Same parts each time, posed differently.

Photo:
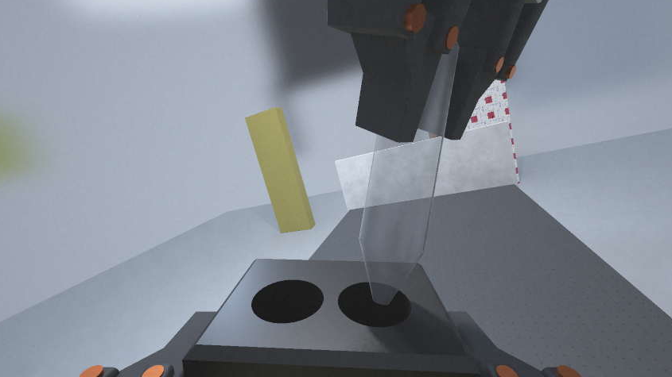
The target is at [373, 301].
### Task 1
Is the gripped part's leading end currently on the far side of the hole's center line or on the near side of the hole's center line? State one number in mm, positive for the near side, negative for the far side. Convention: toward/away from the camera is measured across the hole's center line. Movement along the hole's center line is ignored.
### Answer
1.5
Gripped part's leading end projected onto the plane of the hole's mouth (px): [380, 305]

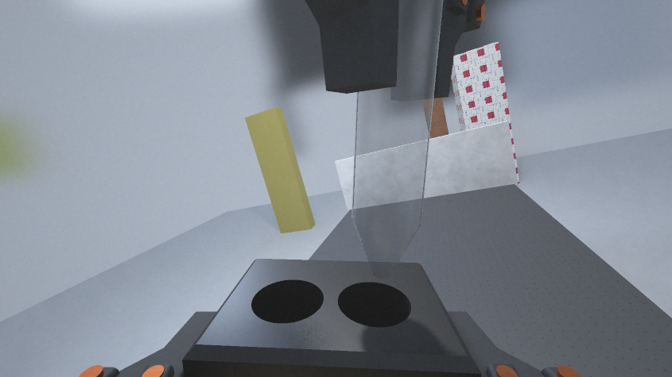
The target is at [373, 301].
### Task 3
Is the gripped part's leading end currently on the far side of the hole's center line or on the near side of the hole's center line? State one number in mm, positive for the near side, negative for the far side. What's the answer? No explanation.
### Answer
0.5
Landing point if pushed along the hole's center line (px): [380, 303]

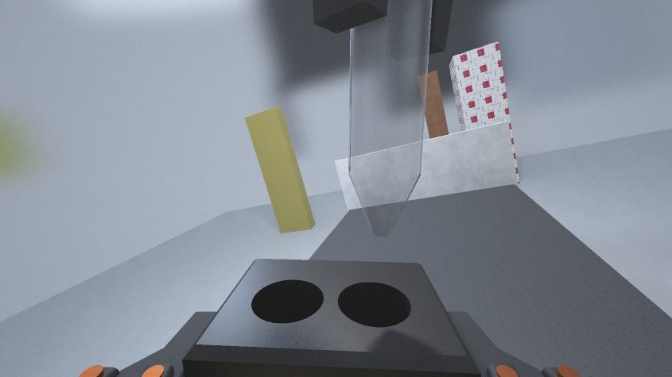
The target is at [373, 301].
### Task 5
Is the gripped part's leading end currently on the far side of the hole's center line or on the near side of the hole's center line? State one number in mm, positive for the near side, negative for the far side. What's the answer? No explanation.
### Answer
1.2
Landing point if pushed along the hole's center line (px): [378, 304]

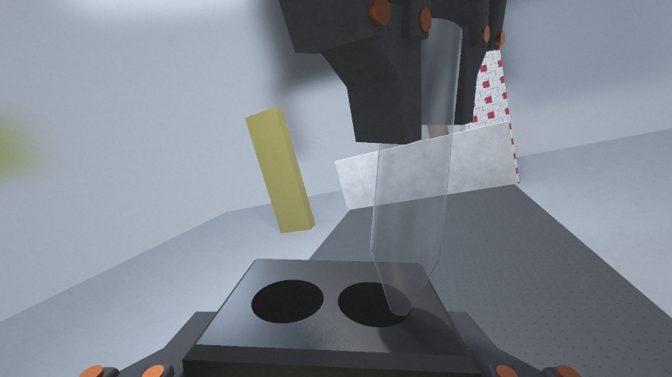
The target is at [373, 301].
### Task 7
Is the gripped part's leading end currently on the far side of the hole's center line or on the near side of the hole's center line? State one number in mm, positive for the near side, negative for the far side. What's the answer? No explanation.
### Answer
4.0
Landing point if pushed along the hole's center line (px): [398, 313]

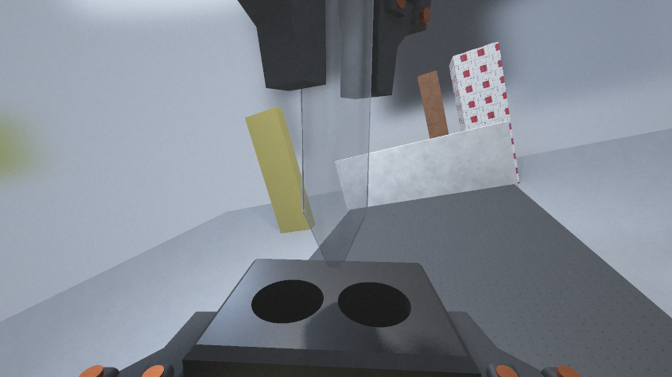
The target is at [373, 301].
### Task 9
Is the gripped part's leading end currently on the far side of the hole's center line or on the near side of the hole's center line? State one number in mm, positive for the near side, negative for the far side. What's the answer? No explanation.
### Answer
-2.3
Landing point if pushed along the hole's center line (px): [334, 295]

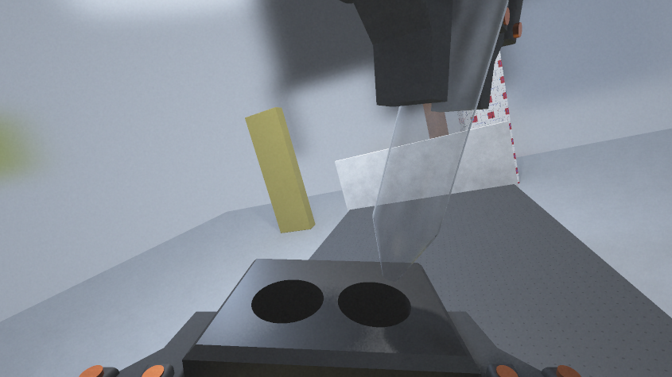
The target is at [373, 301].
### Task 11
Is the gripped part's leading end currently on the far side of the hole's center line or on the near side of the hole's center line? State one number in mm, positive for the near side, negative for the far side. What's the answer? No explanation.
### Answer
-2.2
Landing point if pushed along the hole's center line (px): [389, 299]
